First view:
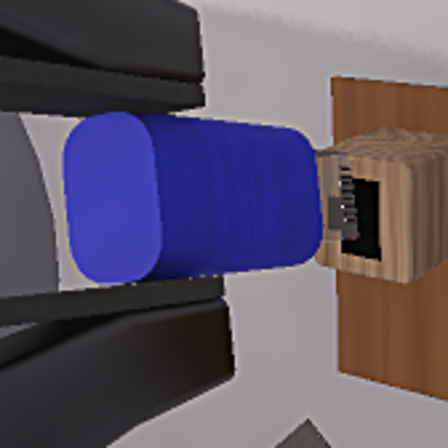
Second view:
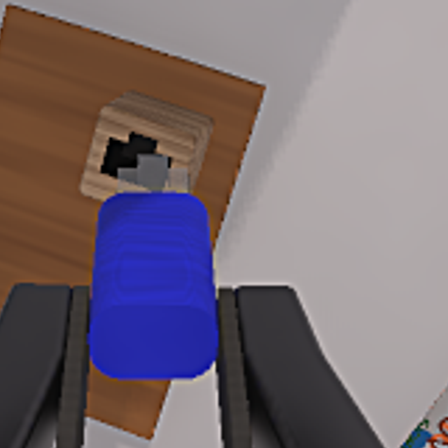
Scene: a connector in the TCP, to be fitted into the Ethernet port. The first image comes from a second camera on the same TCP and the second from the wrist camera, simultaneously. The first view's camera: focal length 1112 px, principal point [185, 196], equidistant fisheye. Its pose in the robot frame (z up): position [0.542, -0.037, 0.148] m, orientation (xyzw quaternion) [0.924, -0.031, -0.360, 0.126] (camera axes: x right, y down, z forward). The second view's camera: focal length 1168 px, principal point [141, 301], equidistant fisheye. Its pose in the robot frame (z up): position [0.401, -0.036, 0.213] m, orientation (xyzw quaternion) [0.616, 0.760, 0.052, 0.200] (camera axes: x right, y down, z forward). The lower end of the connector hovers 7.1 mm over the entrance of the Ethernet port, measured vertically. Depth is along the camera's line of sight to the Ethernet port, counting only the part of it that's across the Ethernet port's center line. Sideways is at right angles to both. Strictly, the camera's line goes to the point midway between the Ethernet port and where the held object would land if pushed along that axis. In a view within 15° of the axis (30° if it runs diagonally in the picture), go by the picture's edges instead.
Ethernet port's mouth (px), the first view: [360, 218]
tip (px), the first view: [333, 197]
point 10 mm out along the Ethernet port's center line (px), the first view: [320, 238]
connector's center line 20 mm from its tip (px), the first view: [259, 198]
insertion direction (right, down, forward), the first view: [0.66, -0.25, 0.71]
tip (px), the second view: [152, 185]
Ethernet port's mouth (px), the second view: [135, 165]
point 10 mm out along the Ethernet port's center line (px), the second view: [121, 178]
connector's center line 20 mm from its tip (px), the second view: [153, 239]
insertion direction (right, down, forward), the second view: [0.24, -0.32, 0.91]
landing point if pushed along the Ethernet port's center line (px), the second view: [162, 175]
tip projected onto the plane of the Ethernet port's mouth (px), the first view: [360, 185]
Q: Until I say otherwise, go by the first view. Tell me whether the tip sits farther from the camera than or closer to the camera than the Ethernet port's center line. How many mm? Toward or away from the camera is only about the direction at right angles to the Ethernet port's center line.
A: 3 mm closer
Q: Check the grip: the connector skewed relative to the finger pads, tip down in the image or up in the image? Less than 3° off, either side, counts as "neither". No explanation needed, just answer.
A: neither
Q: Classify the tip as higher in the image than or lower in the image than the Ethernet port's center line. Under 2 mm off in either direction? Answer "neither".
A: higher
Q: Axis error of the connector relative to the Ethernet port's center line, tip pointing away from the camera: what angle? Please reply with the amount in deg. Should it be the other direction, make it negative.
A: +14
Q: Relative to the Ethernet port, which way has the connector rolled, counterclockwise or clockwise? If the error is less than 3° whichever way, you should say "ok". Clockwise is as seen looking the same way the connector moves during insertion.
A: counterclockwise
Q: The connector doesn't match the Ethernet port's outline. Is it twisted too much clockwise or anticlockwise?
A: anticlockwise
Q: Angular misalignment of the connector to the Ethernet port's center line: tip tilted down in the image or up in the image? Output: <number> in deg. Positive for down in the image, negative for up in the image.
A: +10
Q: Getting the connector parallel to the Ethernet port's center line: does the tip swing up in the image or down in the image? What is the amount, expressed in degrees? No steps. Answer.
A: 10° up
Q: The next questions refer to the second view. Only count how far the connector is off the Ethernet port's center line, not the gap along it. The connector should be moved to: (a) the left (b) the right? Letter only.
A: a
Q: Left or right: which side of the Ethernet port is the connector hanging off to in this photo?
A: right
